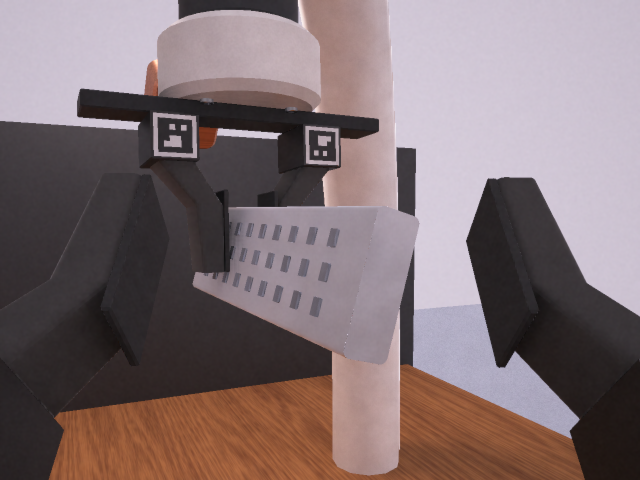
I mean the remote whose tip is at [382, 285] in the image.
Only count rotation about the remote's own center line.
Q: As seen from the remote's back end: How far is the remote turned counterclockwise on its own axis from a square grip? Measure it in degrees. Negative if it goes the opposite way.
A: +15.8
